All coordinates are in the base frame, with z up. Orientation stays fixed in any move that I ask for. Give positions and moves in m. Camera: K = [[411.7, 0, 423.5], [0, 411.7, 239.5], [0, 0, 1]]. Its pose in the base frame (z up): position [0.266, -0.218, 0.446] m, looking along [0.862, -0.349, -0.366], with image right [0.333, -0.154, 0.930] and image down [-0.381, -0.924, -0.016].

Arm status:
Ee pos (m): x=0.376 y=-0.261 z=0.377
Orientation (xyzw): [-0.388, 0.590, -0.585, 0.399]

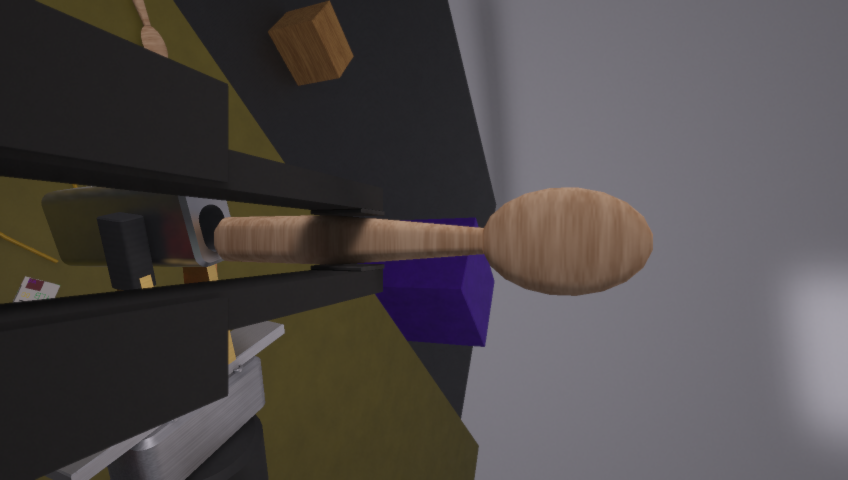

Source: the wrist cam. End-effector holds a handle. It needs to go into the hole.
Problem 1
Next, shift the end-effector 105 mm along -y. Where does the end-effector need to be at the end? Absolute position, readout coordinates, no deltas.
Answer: x=0.376 y=-0.366 z=0.377
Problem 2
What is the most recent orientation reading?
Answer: [-0.388, 0.590, -0.585, 0.399]
